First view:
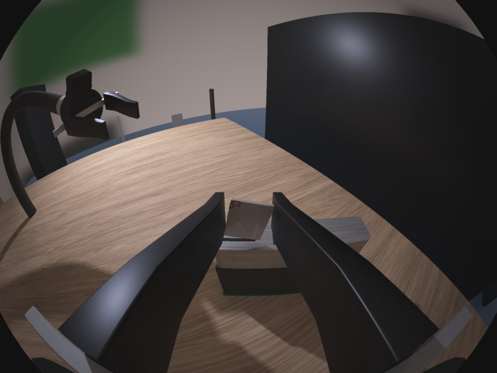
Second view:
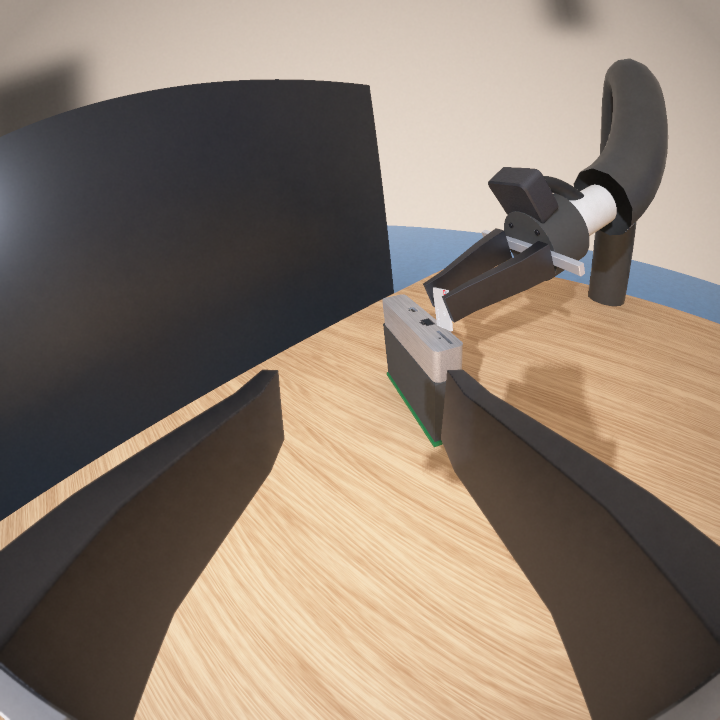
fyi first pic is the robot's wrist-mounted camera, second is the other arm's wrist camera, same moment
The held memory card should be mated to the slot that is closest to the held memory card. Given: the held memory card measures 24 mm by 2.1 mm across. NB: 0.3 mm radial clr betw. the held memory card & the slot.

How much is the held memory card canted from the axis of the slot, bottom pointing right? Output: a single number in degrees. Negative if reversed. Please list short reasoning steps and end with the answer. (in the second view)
Bottom at (444, 328)
30 mm back along its center line: (440, 291)
If it were straight, that would be at (443, 293)
The difference has a component of 3.3 px left
At about 1.29 px/mm, that's 3.3 / 1.29 = 2.6 mm
Its tail end leans asin(2.6 / 30) = 5° that way, so its bottom points right
=> 5
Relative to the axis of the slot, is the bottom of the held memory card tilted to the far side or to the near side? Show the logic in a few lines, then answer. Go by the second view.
If it were straight, the held memory card would be seen about 63° from end-on
It's seen about 74° from end-on
Its tail end leans 74 - 63 = 11° to the far side, so its bottom points to the near side
=> Near side
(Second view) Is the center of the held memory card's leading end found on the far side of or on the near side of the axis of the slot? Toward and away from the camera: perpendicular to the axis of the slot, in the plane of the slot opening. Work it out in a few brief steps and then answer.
The second view: bottom at (444, 328), slot at (444, 337)
The first view: bottom at (242, 236), slot at (237, 239)
Let g be the gap along the axis, d the offset away from the second view's camera, and s the offset to the right in the second view
s ≈ 0.3 mm
In the second view it looks 7.1 mm out along the axis: 0.88 g + 0.47 d = 7.1
In the first view it looks 3.0 mm across the axis (right is positive): 0.83 d - 0.55 s = 3.0
Solving: g = 6.0 mm, d = 3.8 mm
=> Far side
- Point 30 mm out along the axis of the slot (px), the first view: (235, 208)
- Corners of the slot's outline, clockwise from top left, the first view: (220, 237), (255, 238), (255, 241), (219, 240)
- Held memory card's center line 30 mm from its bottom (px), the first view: (252, 204)
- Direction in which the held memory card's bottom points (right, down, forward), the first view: [-0.21, 0.78, 0.59]
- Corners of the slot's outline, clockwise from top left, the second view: (436, 331), (439, 330), (453, 343), (450, 344)
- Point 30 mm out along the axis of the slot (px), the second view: (443, 302)
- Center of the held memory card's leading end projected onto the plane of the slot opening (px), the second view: (444, 334)
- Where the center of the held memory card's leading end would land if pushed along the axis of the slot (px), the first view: (242, 242)
